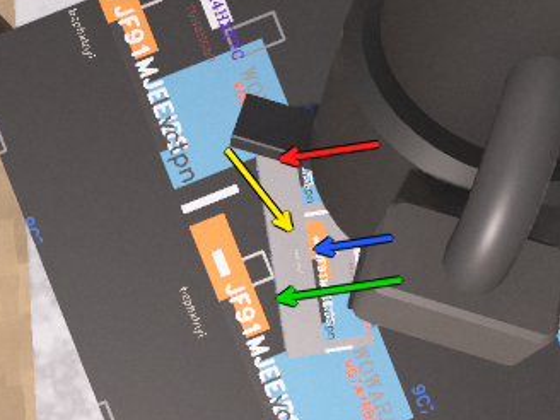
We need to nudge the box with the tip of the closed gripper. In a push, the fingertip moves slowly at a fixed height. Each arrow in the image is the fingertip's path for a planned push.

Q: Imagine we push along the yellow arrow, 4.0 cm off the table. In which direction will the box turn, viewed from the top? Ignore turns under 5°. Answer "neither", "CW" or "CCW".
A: CW
